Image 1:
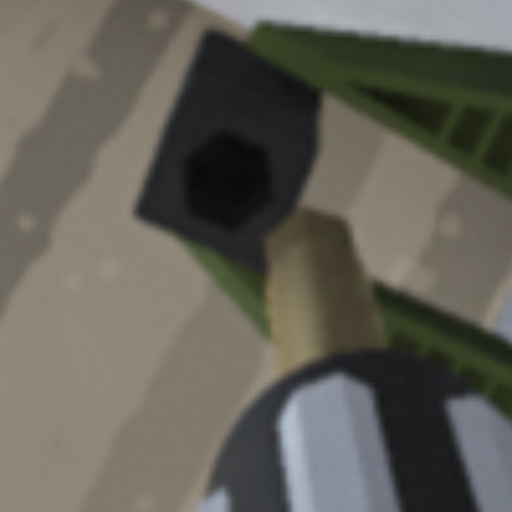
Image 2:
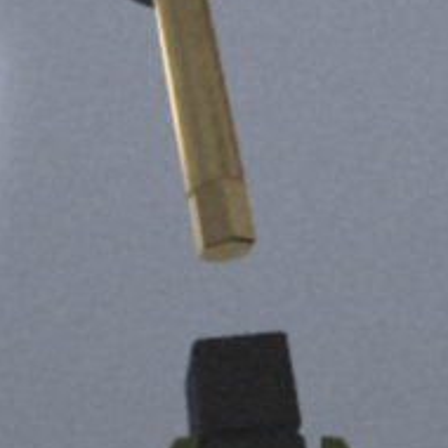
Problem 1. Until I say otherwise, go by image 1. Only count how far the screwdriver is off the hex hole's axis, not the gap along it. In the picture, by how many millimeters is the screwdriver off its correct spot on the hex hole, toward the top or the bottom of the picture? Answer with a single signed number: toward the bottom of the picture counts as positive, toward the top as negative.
+4 mm
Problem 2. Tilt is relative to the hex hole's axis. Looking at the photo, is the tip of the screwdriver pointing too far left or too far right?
It's pointing too far left.
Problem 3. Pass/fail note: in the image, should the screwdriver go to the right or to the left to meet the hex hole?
To the left
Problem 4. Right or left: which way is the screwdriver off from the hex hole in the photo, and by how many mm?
Right, 9 mm
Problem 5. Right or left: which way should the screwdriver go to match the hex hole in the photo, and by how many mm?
Left, 9 mm
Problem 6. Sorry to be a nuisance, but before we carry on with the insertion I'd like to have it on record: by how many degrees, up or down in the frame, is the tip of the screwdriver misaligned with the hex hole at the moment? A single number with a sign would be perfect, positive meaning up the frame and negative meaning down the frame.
+6°
